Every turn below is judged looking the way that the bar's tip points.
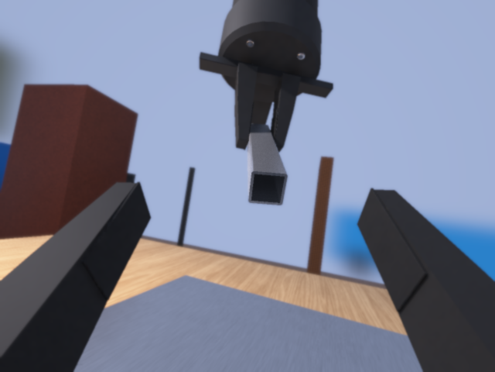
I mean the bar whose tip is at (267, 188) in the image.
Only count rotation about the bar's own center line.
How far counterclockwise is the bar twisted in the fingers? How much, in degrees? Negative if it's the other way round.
-6
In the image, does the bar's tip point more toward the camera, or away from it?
Toward
